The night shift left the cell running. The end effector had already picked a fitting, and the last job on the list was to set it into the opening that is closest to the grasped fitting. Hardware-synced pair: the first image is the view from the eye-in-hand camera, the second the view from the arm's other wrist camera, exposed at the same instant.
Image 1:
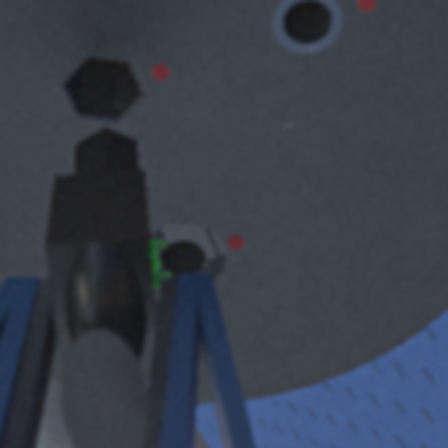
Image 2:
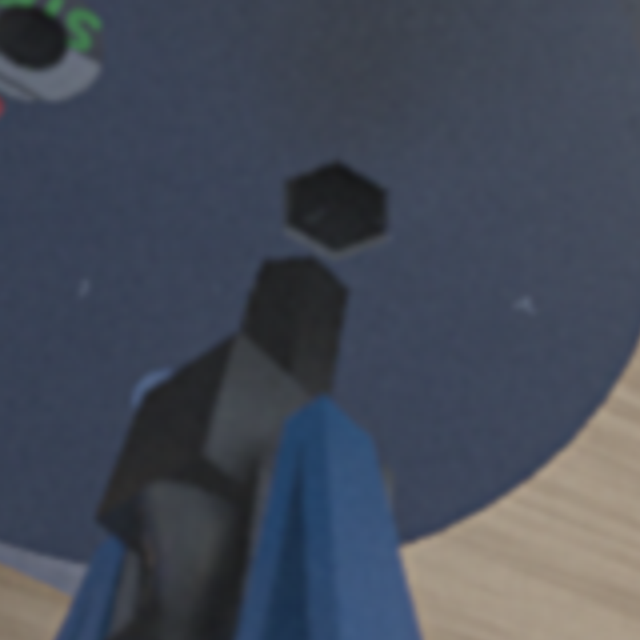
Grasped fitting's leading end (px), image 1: [107, 154]
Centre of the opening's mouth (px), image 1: [103, 90]
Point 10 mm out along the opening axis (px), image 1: [102, 135]
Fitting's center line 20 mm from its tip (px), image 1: [106, 265]
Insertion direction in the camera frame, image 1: [-0.11, -0.56, 0.82]
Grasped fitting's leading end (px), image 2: [298, 291]
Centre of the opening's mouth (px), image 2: [335, 210]
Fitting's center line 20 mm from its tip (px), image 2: [259, 482]
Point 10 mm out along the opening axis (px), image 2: [320, 291]
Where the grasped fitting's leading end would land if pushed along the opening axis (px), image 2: [317, 199]
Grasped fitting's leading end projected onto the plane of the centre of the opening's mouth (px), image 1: [108, 102]

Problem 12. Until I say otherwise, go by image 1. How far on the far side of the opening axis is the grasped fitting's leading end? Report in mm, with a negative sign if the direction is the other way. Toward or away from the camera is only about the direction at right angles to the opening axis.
+2

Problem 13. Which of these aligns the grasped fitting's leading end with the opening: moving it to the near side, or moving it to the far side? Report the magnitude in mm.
2 mm to the near side

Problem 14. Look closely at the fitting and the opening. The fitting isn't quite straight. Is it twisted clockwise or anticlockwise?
clockwise

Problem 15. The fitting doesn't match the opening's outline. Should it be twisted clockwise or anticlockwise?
anticlockwise
